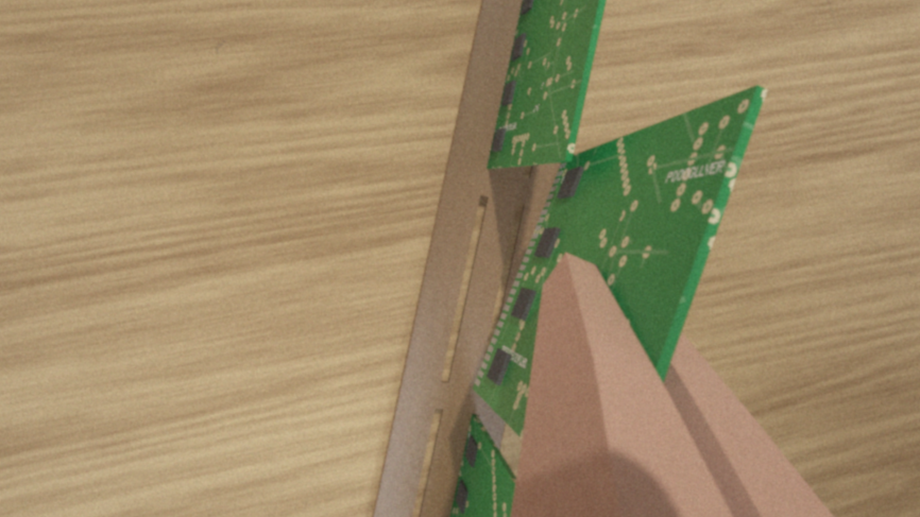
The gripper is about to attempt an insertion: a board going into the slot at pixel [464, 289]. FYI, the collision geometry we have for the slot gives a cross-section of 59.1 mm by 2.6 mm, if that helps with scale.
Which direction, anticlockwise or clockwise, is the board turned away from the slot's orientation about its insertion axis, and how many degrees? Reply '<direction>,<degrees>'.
clockwise,11
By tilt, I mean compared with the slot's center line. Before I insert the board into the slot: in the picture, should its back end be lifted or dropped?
Dropped
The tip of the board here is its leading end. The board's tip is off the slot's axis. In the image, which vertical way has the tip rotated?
Down
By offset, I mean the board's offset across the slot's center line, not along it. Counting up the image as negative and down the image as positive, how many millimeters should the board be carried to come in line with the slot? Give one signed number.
+11.9 mm
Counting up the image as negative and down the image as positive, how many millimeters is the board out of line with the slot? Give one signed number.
-11.9 mm
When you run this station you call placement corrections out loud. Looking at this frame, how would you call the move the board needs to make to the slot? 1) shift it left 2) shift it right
1
